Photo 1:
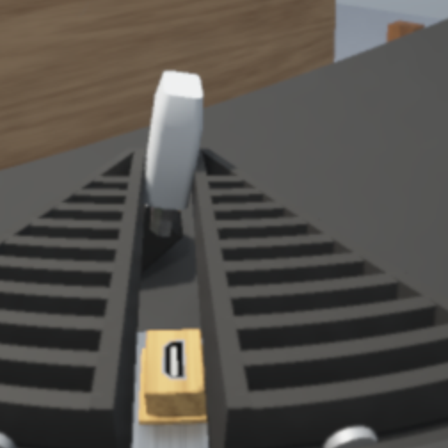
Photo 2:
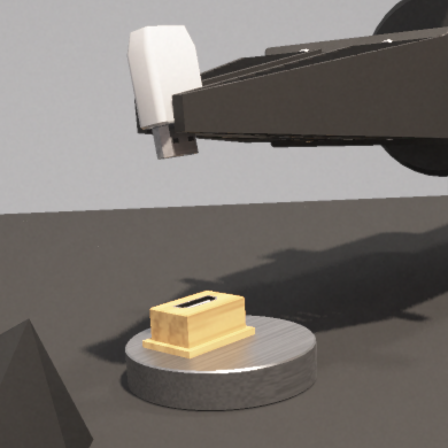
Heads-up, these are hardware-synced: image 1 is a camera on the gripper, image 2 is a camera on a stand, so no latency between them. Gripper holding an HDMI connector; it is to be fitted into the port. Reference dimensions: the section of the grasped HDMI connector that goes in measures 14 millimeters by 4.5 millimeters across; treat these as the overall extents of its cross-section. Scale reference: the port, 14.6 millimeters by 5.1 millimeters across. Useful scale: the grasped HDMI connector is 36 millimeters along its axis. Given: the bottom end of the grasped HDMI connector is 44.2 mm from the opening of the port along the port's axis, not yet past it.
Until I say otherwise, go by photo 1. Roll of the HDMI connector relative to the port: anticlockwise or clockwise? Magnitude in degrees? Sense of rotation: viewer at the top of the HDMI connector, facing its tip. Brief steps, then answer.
Across its tip, its midline runs from [150, 219] to [169, 221]
Matched to the port, that would run from [150, 219] to [169, 221]
So it's rolled about 0°
Answer: 0 degrees

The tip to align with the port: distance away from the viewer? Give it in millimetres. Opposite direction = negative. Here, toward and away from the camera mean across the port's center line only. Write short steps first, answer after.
Photo 1: tip at [160, 220], port at [173, 359]
Photo 2: tip at [180, 156], port at [197, 302]
Let g be the gap along the axis, d the offset away from photo 1's camera, and s the offset to the right in photo 1
s ≈ -1.5 mm
In photo 1 it looks 34.1 mm out along the axis: 0.69 g + 0.73 d = 34.1
In photo 2 it looks 41.6 mm out along the axis: 0.97 g - 0.19 d + 0.17 s = 41.6
Solving: g = 44.1 mm, d = 5.0 mm
Answer: -5.0

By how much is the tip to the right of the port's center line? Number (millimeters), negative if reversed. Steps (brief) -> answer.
Tip at [160, 220], port at [173, 359]
Gap along the axis ≈ 44.2 mm
Pushed straight in, it lands at [167, 347]
Its miss has a component of 5.5 px to the left
Scale that way ≈ 3.65 px/mm
Offset = 5.5 / 3.65 = 1.5 mm
Answer: -1.5

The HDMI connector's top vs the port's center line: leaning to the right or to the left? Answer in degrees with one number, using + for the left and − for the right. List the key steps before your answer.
Tip at [160, 220]
30 mm back along its center line: [178, 107]
If it were straight, that would be at [153, 105]
The difference has a component of 24.5 px to the right
At about 4.52 px/mm, that's 24.5 / 4.52 = 5.4 mm
Its top leans asin(5.4 / 30) = 10° that way, so its tip points to the left
Answer: -10
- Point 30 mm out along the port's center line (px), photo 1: [169, 278]
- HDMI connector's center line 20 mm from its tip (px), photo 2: [167, 85]
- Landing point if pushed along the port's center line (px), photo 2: [189, 306]

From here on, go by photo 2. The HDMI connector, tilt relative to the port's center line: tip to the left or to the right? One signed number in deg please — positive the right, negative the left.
7

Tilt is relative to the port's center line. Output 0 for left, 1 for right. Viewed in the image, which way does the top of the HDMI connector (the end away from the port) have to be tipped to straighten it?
1
